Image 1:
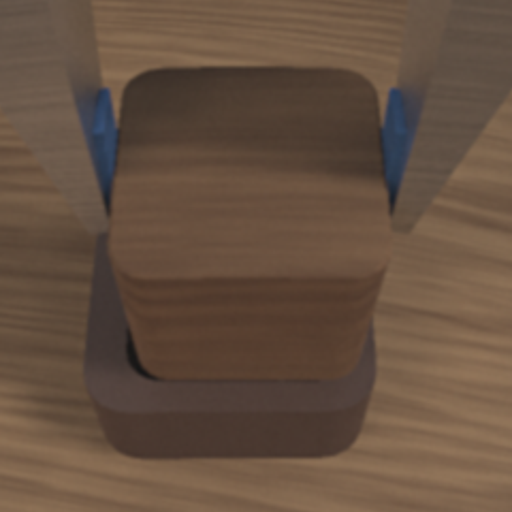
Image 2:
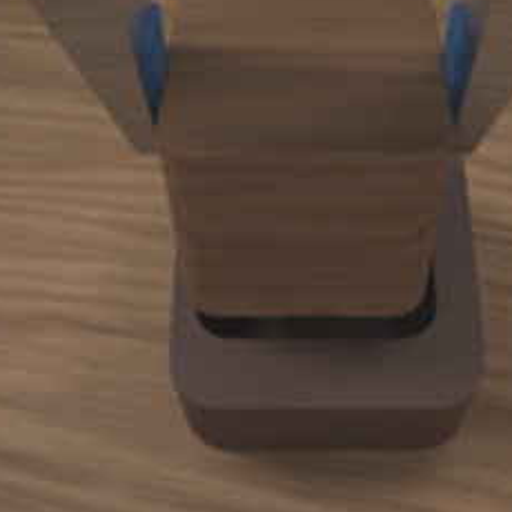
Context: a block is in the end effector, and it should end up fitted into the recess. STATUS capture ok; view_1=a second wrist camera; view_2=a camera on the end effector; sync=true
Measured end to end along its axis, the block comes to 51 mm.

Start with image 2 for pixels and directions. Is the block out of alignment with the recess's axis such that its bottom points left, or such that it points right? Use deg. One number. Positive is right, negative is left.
0.2

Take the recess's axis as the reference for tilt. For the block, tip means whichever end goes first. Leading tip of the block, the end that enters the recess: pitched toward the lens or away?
Toward the lens

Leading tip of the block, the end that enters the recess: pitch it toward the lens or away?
Away

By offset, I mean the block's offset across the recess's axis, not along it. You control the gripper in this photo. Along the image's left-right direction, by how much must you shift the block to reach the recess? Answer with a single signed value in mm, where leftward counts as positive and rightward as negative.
-2.4 mm

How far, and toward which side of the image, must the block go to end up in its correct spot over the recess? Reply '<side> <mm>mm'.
right 2.4mm

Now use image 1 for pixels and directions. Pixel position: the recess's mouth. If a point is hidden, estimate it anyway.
[239, 285]

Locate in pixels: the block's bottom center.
[249, 282]

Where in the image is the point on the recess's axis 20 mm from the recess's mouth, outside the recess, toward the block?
[239, 236]

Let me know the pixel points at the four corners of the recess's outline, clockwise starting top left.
[137, 205], [342, 203], [356, 380], [123, 381]

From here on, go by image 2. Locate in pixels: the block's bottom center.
[305, 224]

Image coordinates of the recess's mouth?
[315, 235]

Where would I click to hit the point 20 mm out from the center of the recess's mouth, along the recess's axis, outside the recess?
[316, 185]

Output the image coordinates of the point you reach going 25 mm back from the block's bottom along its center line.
[305, 149]

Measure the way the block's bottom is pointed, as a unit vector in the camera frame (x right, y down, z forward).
[0.00, 0.42, 0.91]

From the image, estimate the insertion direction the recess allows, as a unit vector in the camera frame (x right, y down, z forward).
[0.00, 0.32, 0.95]

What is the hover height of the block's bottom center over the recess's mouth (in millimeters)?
3.0 mm

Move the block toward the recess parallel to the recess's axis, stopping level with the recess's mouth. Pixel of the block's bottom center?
[305, 231]

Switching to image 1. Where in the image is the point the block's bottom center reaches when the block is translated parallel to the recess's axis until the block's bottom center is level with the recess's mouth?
[249, 289]

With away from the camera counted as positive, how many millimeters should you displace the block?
1.3 mm
